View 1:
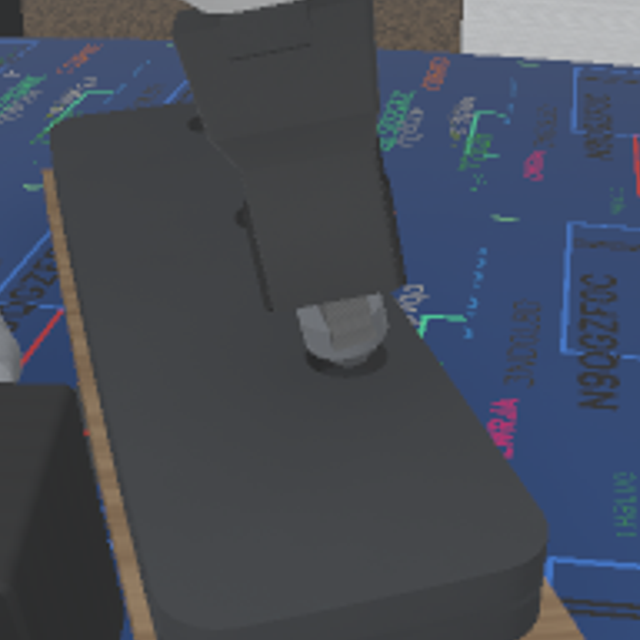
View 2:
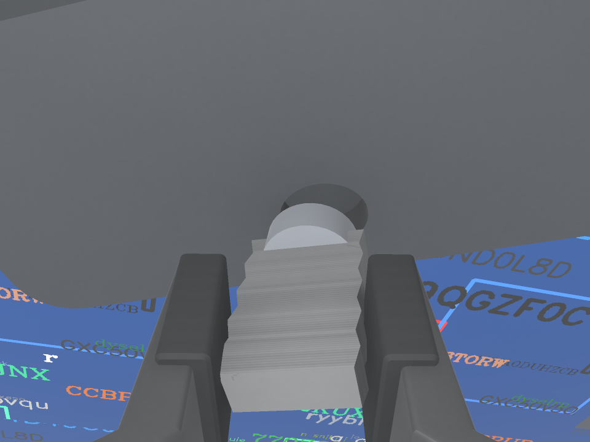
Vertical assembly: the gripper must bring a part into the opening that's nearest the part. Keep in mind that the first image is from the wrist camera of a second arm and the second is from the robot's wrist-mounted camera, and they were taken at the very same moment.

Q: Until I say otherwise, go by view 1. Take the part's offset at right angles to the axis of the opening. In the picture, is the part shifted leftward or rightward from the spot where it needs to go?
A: It's shifted rightward.
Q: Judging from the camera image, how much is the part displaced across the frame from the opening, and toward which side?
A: 1 mm toward the right
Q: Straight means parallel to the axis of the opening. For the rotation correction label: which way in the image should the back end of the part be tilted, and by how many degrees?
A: Right, 11°
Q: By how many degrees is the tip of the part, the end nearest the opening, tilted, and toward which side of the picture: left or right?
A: 11° to the right
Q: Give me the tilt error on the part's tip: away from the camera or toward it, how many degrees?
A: Away from the camera, 7°
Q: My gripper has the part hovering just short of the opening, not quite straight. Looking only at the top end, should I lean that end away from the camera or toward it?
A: Away from the camera.
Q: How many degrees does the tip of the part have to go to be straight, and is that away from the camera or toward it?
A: 7°, toward the camera
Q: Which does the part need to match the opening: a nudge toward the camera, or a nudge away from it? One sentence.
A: It needs a nudge away from the camera.
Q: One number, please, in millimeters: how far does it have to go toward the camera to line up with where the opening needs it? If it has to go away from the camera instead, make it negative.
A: -1 mm
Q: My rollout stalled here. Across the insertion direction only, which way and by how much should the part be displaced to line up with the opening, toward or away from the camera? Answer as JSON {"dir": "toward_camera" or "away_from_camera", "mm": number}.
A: {"dir": "away_from_camera", "mm": 1}
